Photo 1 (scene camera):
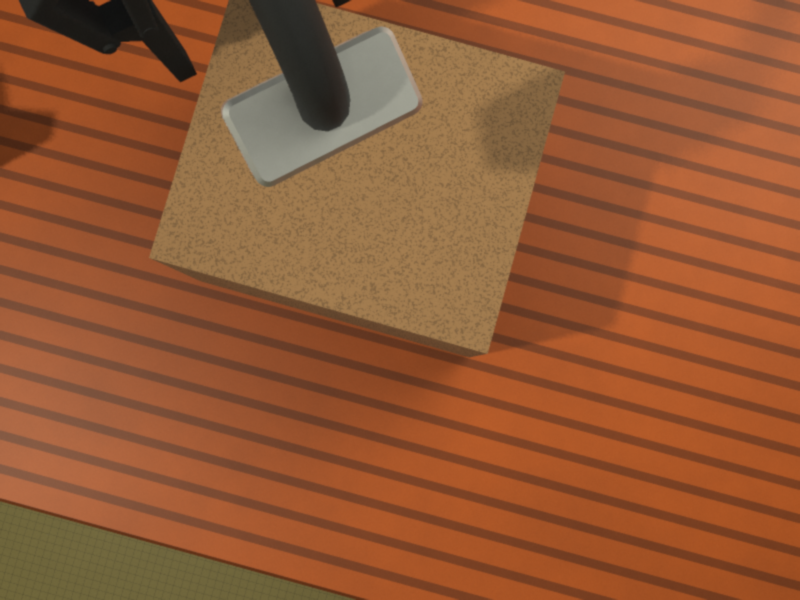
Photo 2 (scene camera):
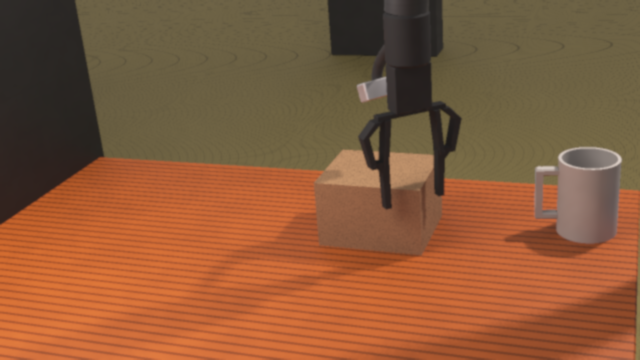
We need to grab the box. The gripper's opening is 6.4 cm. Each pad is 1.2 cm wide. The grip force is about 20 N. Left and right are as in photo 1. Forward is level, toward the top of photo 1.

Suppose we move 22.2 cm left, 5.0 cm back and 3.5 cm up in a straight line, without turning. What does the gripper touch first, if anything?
The box
